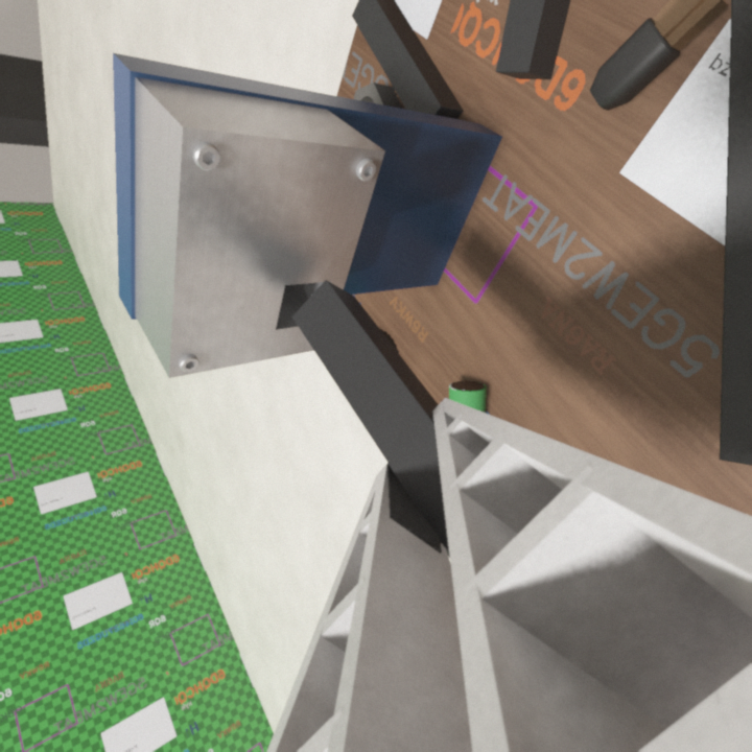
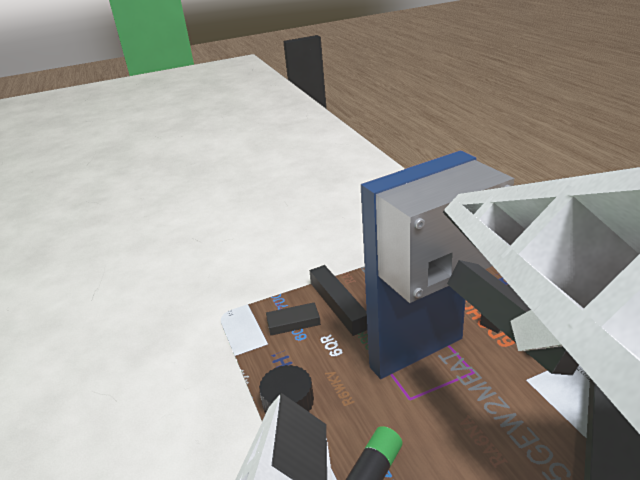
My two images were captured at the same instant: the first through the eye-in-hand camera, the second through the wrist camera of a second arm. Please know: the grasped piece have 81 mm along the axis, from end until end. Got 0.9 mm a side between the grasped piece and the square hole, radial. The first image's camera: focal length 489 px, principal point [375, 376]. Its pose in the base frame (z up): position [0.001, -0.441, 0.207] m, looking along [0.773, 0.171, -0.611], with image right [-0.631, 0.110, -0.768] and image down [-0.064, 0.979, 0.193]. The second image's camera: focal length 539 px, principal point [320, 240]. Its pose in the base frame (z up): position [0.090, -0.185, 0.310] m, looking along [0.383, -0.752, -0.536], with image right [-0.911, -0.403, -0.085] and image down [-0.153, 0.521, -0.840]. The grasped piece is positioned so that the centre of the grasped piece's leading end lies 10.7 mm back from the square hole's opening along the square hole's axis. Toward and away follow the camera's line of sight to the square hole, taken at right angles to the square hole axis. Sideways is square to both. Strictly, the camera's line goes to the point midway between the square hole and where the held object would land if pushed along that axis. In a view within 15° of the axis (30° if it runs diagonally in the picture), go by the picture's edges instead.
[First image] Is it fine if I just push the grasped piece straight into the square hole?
Not yet. Swing the grasped piece's rear end 5° to the right and 2° toward the viewer, pivoting on its tip. Turn it 29° anticlockwise, as seen from its rear end. Move the grasped piece 4.9 mm to the left and 5.4 mm away from the viewer. Then slide it straight in.
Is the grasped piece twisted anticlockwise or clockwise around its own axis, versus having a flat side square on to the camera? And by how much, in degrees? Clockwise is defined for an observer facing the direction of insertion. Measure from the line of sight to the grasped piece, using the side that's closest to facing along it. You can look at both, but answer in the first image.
18° anticlockwise
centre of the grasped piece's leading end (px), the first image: [323, 305]
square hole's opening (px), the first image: [303, 305]
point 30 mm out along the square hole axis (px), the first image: [352, 362]
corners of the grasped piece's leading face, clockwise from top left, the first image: [325, 279], [354, 295], [322, 329], [291, 316]
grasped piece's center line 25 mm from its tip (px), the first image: [364, 362]
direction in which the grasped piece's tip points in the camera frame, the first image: [-0.51, -0.72, 0.47]
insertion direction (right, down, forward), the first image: [-0.57, -0.65, 0.51]
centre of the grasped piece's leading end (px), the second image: [462, 273]
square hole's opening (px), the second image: [440, 269]
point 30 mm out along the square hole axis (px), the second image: [476, 296]
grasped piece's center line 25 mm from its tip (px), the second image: [490, 296]
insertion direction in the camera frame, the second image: [-0.48, -0.44, 0.76]
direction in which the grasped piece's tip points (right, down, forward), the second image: [-0.39, -0.44, 0.81]
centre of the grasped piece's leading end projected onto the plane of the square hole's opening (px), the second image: [449, 264]
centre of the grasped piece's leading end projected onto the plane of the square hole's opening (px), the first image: [306, 287]
